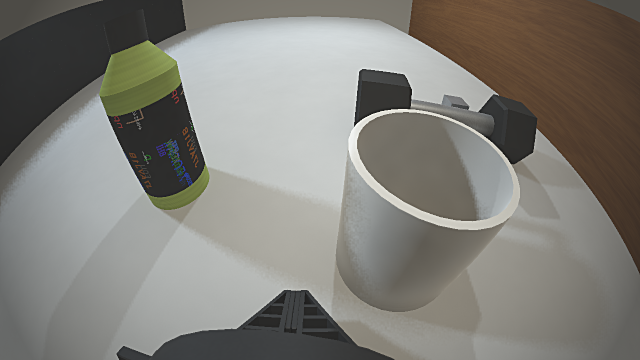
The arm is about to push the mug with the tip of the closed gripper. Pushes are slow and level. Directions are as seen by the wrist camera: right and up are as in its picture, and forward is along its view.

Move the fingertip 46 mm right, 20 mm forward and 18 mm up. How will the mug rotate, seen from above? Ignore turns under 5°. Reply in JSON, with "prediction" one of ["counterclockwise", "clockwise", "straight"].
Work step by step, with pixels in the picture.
The push goes from [296, 303] to [377, 258].
In the picture, it goes mostly right.
The center of mass is at [415, 216]. Projected to the push's height, it's at [403, 240].
The push's line passes through the center of mass.
Pushing right, through the center of mass, slides it with almost no turn.
Answer: {"prediction": "straight"}
